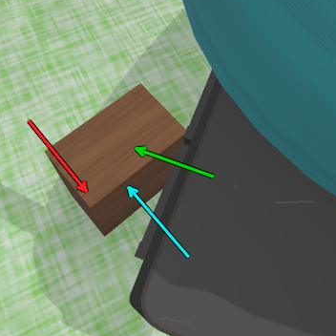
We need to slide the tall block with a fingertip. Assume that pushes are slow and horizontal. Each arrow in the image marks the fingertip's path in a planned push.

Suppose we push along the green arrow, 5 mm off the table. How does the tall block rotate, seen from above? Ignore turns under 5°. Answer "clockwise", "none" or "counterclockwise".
counterclockwise
